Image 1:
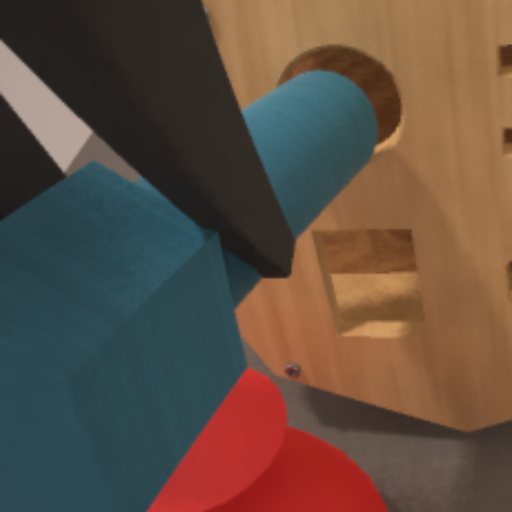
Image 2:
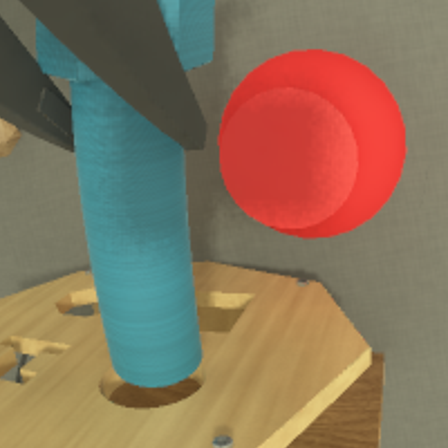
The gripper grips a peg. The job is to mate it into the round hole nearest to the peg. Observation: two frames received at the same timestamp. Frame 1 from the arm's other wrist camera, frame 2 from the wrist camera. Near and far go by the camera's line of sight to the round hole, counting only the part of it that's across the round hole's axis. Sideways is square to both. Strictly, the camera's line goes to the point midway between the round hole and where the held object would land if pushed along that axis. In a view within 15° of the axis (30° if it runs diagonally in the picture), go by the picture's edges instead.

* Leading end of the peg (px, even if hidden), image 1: (325, 125)
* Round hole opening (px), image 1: (339, 108)
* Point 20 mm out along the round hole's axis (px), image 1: (317, 144)
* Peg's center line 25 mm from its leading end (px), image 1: (285, 157)
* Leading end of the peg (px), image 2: (157, 361)
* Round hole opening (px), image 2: (152, 378)
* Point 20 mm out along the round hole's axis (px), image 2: (141, 321)
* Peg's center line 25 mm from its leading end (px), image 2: (146, 294)
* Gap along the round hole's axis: 0.0057 m
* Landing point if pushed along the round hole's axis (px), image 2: (160, 377)
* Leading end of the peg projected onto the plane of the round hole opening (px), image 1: (331, 115)

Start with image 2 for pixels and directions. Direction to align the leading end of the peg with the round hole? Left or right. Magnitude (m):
0.0029 m left

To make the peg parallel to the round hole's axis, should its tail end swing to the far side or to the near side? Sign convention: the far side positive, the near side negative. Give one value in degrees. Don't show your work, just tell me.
11

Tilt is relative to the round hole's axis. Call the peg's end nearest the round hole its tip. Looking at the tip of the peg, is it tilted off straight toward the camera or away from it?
Away

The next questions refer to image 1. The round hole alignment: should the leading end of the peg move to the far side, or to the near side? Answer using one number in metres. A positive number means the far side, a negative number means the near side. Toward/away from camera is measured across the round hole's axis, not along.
-0.0029

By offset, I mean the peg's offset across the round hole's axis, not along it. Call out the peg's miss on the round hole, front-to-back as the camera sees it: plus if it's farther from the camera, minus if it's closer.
+2.9 mm
